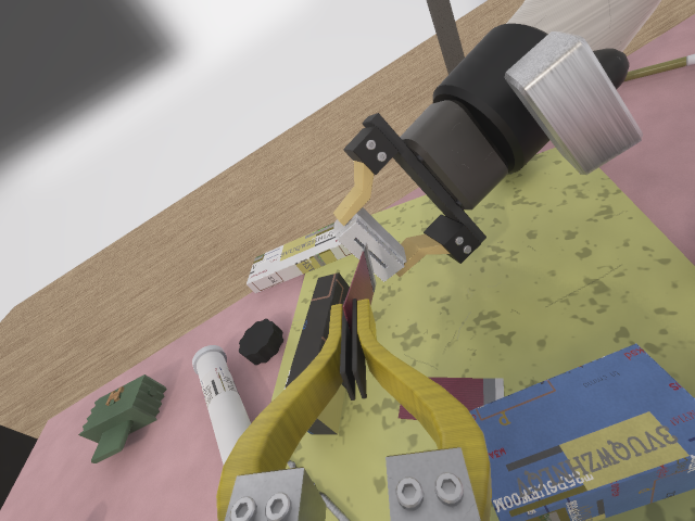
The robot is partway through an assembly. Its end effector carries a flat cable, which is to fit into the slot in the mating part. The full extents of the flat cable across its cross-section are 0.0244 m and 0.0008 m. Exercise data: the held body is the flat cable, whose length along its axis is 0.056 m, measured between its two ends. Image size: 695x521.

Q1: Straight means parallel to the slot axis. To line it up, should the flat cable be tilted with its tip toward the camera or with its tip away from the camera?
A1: Tilt it 3.7° with its tip toward the camera.
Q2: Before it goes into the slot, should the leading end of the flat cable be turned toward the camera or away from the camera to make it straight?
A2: toward
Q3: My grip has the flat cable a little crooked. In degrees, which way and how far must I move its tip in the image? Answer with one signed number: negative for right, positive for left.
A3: 9.1°
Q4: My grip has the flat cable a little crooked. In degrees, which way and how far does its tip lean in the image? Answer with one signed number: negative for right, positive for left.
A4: -9.1°
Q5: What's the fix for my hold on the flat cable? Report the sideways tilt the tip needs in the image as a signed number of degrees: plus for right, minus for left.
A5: -9.1°
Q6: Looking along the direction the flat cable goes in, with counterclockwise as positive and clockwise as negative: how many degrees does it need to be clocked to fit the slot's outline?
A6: 30.8°
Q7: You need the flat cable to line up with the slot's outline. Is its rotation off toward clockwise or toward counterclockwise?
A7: It's off toward clockwise.
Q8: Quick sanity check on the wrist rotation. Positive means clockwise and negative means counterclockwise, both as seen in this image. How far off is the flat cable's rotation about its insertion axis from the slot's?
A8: 30.8°
